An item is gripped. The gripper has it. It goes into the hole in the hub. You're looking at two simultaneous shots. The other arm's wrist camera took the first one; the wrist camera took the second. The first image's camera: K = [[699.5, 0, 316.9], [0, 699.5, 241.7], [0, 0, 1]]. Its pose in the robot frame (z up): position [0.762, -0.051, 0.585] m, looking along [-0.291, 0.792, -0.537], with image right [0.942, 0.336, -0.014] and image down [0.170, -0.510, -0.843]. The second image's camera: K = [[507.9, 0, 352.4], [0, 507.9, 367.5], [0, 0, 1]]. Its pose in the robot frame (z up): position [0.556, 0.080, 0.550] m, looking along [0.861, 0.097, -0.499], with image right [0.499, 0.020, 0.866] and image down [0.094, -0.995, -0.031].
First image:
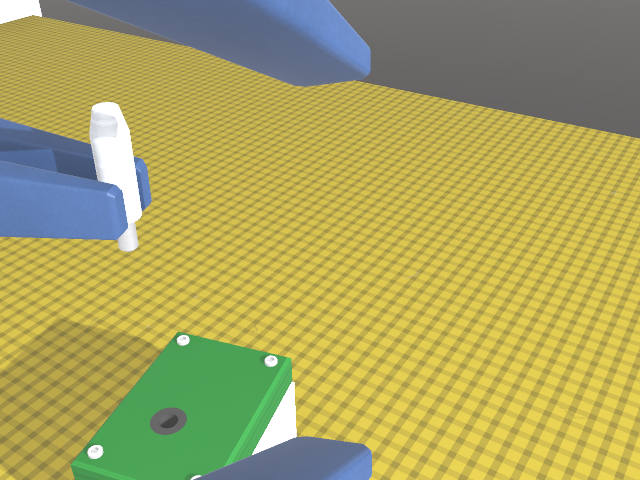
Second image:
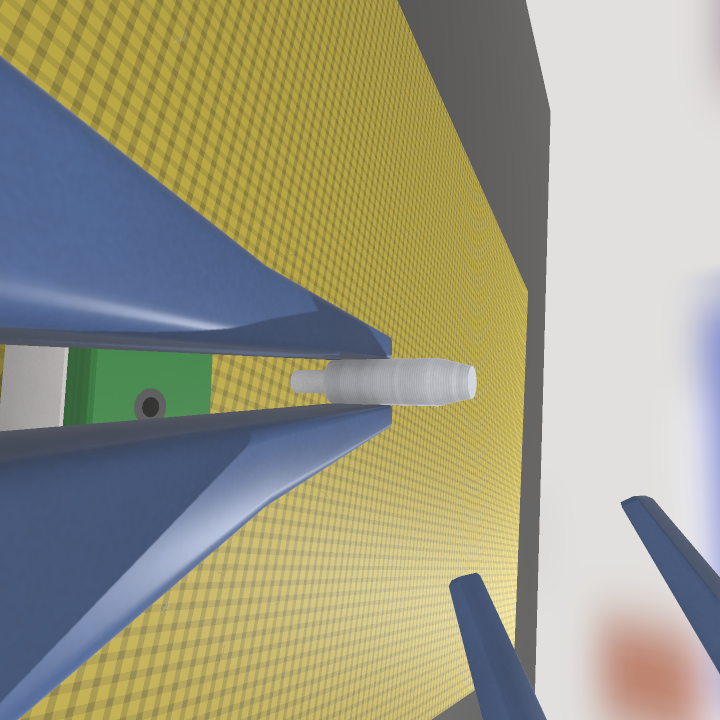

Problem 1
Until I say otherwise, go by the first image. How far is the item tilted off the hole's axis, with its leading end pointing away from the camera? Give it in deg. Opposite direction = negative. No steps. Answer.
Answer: 2
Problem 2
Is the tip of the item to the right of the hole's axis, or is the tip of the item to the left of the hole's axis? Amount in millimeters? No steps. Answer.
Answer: Left, 2 mm
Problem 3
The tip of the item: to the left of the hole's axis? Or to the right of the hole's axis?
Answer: Left
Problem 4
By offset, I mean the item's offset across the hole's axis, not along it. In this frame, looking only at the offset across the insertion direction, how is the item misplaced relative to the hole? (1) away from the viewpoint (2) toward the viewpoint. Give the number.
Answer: 1
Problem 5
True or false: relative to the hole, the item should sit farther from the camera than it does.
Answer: False
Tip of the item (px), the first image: (129, 248)
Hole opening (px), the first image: (168, 420)
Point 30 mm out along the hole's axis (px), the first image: (155, 349)
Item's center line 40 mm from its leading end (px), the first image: (107, 117)
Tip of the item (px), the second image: (294, 381)
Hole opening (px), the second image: (150, 407)
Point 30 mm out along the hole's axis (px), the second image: (221, 407)
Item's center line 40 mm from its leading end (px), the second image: (458, 382)
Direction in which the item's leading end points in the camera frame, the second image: [-0.88, 0.01, 0.47]
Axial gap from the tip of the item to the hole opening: 61 mm
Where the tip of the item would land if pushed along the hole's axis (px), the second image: (130, 385)
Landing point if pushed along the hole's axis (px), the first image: (158, 401)
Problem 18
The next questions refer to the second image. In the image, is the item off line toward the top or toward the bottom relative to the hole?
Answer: Toward the top
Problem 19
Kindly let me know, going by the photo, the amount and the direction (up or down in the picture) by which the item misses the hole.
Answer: Up, 7 mm
